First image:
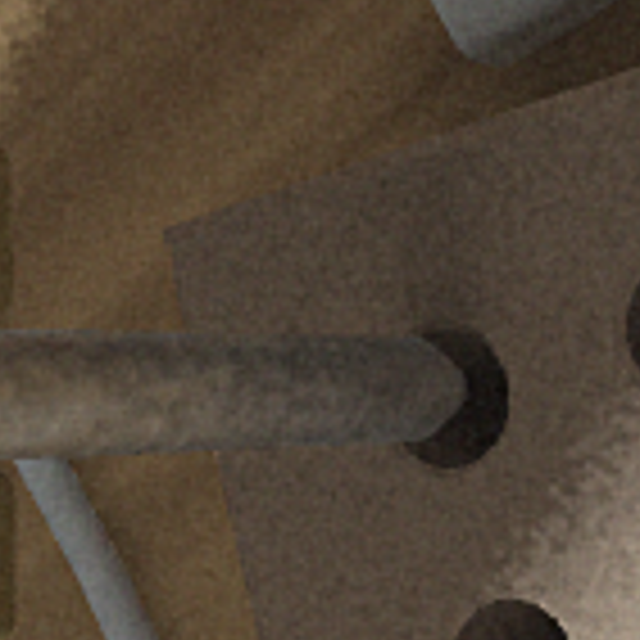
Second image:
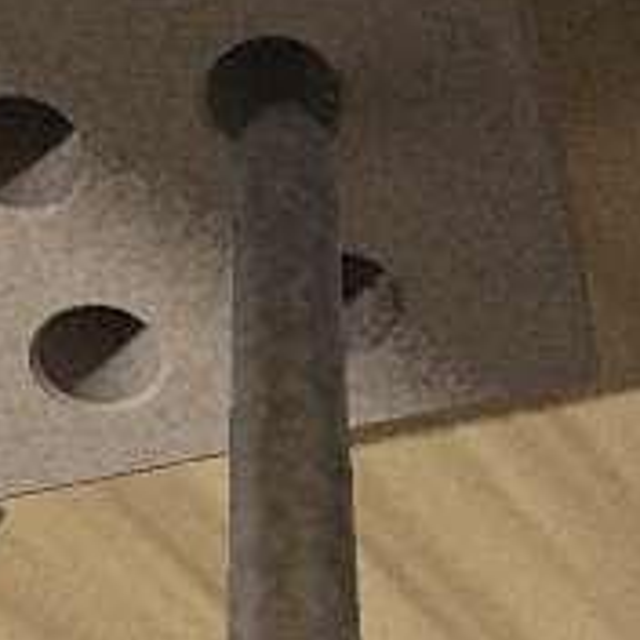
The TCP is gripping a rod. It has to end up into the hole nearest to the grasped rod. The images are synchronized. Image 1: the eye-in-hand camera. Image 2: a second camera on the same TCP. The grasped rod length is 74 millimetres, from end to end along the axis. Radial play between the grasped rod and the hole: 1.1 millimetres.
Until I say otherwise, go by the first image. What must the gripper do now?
It's lined up and straight, so slide it straight in.
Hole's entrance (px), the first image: [443, 399]
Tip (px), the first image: [439, 389]
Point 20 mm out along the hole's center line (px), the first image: [238, 411]
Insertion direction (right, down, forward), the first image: [0.40, -0.02, 0.92]
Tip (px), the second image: [283, 124]
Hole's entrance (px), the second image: [272, 100]
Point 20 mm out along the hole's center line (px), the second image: [267, 307]
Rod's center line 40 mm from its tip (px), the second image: [293, 617]
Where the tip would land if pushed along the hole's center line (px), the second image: [283, 110]
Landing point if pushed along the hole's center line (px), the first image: [453, 388]
